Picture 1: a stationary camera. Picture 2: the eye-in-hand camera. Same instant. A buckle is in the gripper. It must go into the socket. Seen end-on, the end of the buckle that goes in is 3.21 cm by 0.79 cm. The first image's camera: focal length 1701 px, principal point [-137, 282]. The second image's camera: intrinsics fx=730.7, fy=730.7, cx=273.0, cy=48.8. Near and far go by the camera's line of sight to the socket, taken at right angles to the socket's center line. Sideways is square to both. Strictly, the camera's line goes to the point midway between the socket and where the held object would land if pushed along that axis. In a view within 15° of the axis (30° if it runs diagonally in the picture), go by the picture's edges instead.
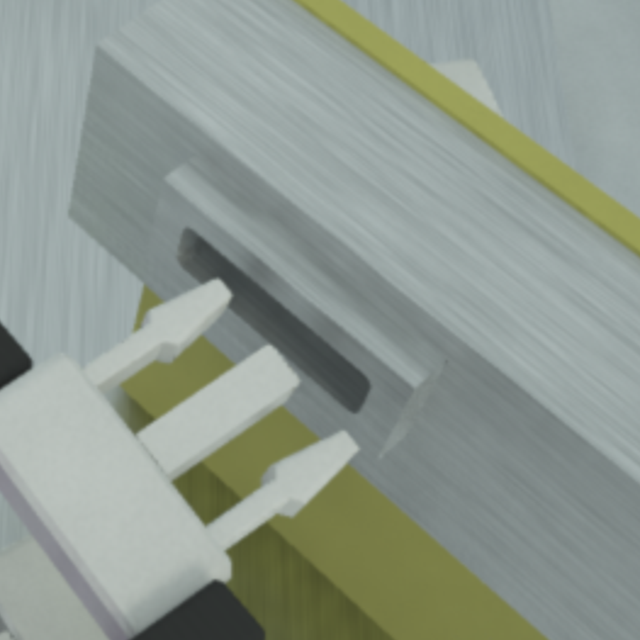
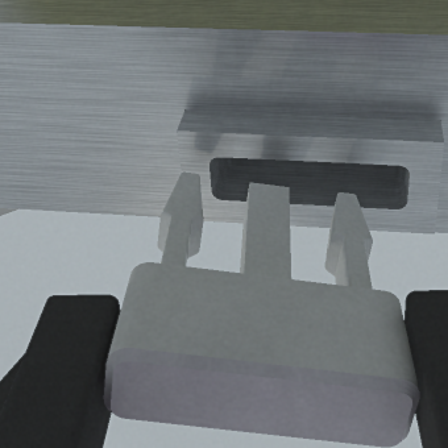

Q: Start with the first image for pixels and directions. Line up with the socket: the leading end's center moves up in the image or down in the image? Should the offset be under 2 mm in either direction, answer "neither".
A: up

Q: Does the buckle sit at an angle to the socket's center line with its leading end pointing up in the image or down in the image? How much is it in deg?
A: 4 degrees down

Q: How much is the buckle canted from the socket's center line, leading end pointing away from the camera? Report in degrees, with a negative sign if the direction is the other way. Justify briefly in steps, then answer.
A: Leading end at [279, 371]
30 mm back along its center line: [101, 494]
If it were straight, that would be at [120, 502]
The difference has a component of 11.6 px farther from the camera
At about 3.12 px/mm, that's 11.6 / 3.12 = 3.7 mm
Its tail end leans asin(3.7 / 30) = 7° that way, so its leading end points closer to the camera
Final answer: -7

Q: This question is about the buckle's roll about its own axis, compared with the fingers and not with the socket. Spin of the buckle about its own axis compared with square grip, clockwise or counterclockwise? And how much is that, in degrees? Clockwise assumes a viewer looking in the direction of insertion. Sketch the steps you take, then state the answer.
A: Across its leading end, its midline runs from [211, 288] to [351, 457]
Square in the fingers, that would run from [208, 296] to [355, 450]
So it's rolled about 10° clockwise
Final answer: 10 degrees clockwise

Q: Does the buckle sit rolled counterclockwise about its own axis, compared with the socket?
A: no

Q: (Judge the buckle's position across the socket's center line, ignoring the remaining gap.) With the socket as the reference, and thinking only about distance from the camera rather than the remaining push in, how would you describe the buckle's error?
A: Closer to the camera than the target

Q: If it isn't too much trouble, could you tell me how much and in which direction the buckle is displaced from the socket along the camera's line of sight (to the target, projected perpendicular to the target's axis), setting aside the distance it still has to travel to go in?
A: 2.1 mm toward the camera
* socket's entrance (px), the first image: [269, 318]
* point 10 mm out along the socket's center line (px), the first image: [218, 359]
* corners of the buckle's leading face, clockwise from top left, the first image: [217, 276], [359, 448], [342, 466], [205, 299]
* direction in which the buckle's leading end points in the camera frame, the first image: [0.82, -0.52, 0.23]
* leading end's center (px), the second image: [265, 203]
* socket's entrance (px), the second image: [308, 183]
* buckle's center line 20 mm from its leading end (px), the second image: [263, 287]
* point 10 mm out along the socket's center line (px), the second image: [303, 224]
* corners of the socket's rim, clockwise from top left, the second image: [208, 156], [410, 166], [406, 210], [212, 199]
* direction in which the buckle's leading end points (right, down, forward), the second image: [0.00, -0.39, 0.92]
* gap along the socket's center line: 5.3 mm
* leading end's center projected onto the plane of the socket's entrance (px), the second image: [269, 182]
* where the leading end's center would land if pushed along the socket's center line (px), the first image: [306, 349]
